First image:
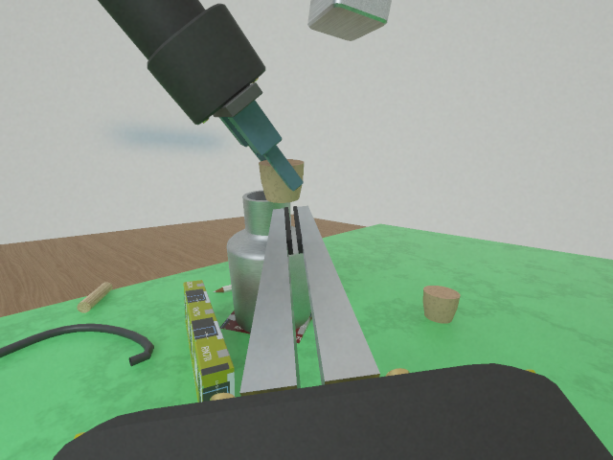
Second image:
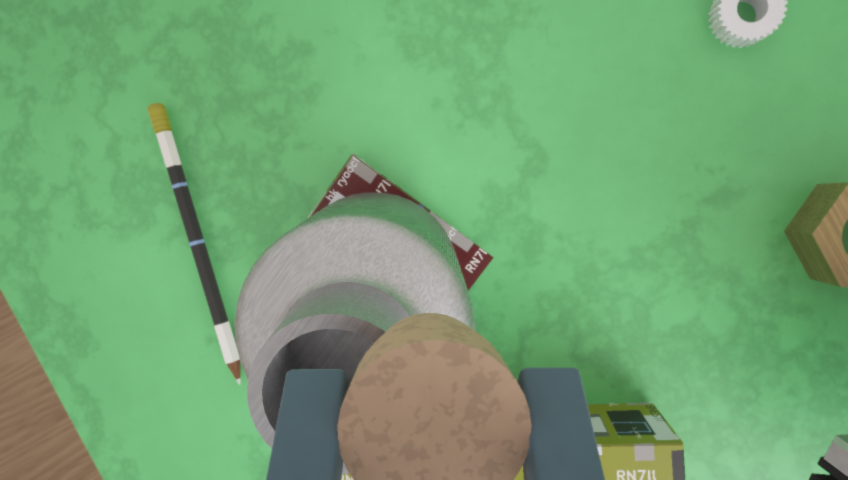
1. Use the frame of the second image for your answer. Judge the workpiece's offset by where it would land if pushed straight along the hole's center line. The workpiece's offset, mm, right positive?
20 mm

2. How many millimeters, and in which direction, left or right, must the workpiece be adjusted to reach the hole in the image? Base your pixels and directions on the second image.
20 mm, left

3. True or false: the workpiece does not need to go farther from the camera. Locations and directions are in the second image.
False

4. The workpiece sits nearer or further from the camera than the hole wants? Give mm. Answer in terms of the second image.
Nearer, 11 mm.
